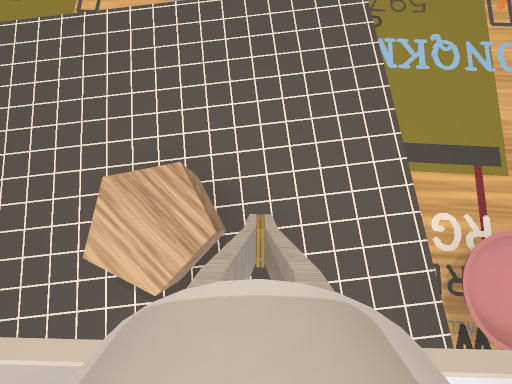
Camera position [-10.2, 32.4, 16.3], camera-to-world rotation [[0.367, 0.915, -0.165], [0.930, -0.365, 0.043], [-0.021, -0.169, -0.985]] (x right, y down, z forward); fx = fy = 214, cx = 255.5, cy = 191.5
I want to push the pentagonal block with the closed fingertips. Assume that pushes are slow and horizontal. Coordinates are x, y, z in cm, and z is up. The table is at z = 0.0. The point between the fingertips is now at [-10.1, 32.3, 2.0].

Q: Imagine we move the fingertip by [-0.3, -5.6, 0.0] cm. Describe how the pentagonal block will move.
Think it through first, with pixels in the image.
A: The push goes from [260, 230] to [177, 258].
In the image, it goes mostly left.
The center of mass is at [161, 223].
The push's line passes below the center of mass.
Pushing left, below the center of mass, turns it clockwise.
Answer: It slides, and turns clockwise by about 25° (seen from above).

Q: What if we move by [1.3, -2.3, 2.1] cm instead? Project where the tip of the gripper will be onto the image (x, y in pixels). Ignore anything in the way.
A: [229, 269]

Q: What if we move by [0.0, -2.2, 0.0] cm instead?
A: [228, 243]
